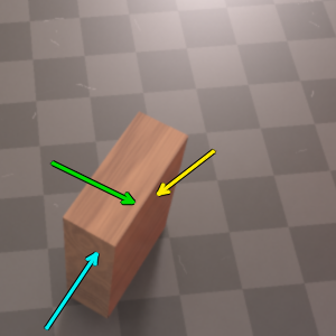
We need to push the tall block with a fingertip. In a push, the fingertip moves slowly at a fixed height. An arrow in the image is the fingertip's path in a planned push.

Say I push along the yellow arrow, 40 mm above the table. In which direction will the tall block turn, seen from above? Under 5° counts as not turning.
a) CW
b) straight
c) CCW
b

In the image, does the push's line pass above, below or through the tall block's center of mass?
Through it

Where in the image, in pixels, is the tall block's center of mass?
(122, 222)

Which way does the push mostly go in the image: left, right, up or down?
left
